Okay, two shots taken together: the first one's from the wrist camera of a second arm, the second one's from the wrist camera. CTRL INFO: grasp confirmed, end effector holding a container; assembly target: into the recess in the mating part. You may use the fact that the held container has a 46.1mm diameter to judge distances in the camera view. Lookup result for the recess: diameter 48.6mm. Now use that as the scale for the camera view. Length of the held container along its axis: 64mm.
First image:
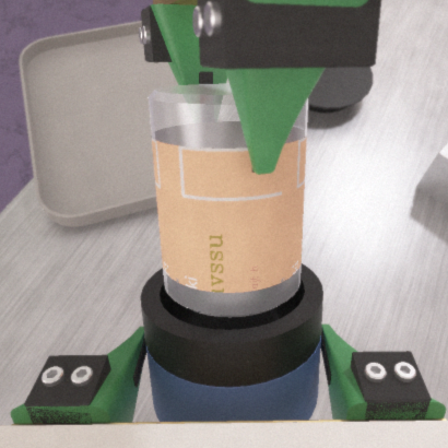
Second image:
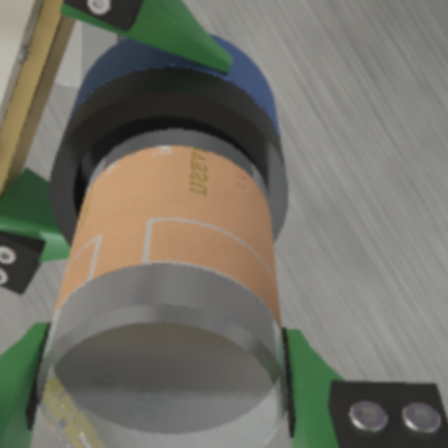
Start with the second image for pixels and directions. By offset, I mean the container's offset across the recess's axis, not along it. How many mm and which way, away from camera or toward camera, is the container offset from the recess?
0.8 mm away from the camera.
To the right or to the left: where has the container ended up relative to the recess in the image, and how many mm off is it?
To the right, 2.3 mm
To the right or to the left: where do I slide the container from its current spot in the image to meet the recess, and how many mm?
To the left, 2.3 mm
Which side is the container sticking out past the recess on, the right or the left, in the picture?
right
